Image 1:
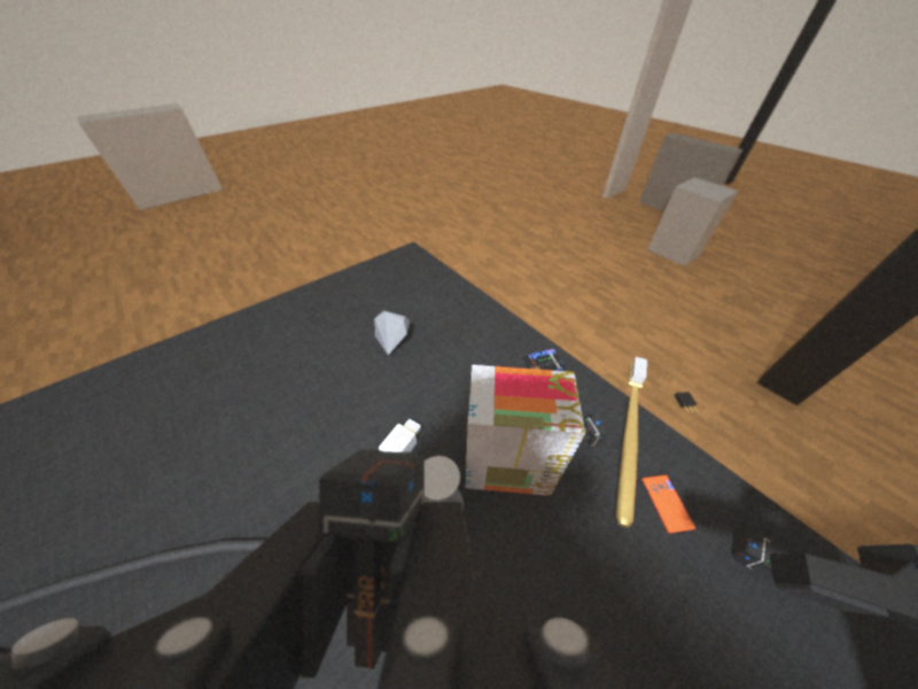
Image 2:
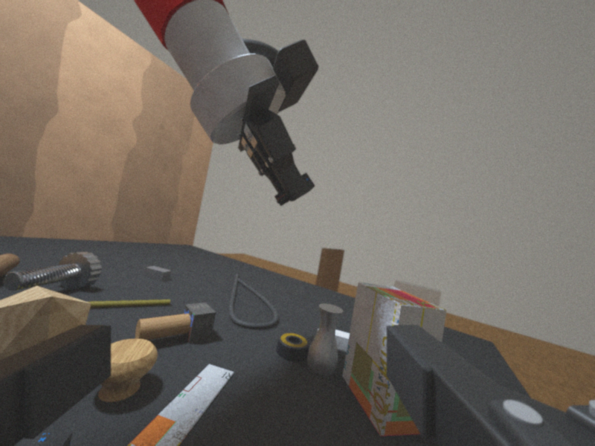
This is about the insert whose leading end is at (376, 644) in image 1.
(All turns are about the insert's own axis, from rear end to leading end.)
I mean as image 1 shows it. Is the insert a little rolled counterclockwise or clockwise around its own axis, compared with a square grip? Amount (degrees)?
clockwise, 10°
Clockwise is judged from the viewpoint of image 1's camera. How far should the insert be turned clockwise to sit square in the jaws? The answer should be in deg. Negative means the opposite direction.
-10
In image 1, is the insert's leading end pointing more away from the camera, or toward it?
away
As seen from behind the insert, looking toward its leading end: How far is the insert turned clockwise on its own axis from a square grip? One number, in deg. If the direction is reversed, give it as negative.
10
